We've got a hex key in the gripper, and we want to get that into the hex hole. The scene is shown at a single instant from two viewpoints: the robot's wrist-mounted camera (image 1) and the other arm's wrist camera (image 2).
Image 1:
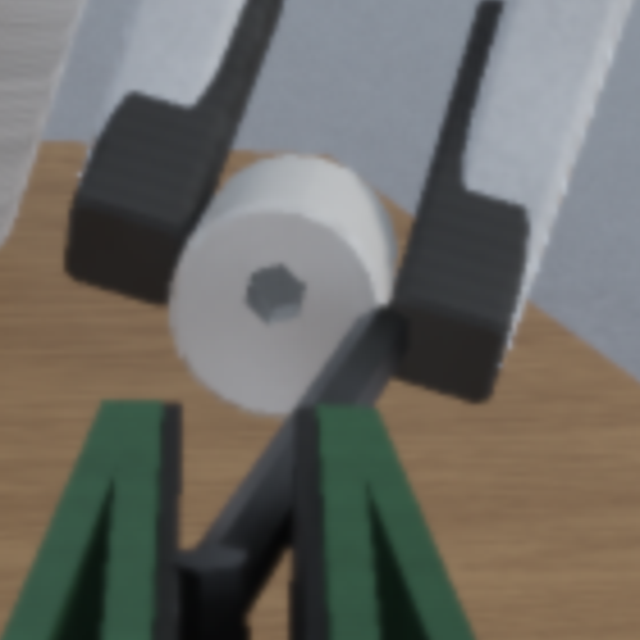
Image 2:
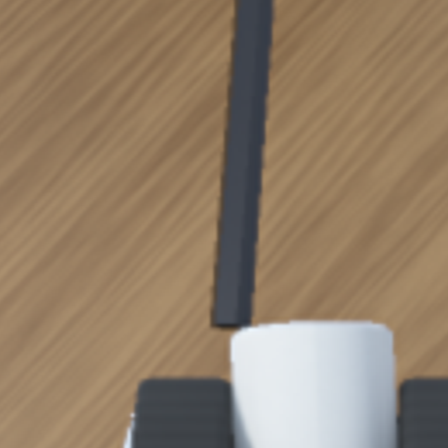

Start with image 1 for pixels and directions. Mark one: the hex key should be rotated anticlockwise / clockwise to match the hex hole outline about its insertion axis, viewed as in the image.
clockwise
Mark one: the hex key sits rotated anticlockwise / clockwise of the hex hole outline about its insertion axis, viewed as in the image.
anticlockwise
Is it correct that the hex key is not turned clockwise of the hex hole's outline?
Yes
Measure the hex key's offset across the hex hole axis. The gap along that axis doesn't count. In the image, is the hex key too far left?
No
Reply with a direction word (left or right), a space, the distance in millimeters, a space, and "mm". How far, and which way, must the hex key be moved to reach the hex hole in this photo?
left 6.9 mm
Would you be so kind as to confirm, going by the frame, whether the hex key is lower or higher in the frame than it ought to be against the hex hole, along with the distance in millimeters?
Lower, 2.1 mm
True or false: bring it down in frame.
False
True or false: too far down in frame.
True
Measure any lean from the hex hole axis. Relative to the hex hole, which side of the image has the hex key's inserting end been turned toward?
Right
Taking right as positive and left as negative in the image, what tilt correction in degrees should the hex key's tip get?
-5°
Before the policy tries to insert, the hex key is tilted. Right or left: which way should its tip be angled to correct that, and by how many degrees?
Left, 5 degrees
